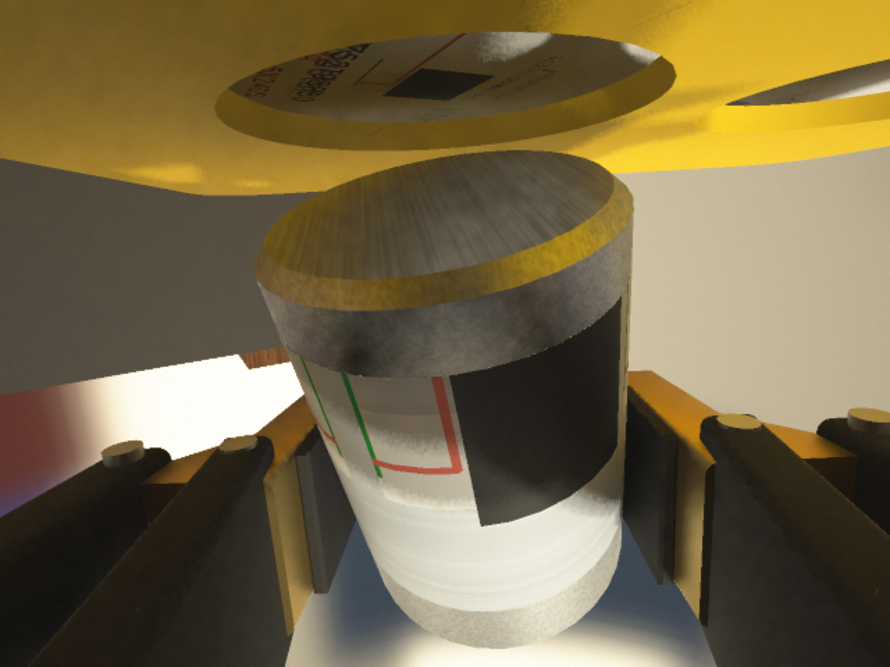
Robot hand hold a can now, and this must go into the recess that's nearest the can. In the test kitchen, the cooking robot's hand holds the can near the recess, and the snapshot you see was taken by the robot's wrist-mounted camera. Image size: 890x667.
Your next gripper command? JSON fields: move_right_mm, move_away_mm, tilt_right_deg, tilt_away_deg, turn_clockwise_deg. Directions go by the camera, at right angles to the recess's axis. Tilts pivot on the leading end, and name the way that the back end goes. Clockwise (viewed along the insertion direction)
{"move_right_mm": 1.8, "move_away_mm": -2.0, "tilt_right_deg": -6, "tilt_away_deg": -20, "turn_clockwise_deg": 0}
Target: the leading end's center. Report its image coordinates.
(434, 198)
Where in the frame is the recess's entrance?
(444, 115)
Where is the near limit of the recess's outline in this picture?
(444, 34)
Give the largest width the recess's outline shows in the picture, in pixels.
460 px
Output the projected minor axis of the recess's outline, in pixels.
114 px
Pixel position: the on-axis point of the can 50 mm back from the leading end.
(486, 477)
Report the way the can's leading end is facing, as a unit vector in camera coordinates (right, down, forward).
[-0.17, -0.83, -0.53]
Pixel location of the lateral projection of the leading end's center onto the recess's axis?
(449, 196)
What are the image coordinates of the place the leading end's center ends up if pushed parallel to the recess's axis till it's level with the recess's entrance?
(429, 120)
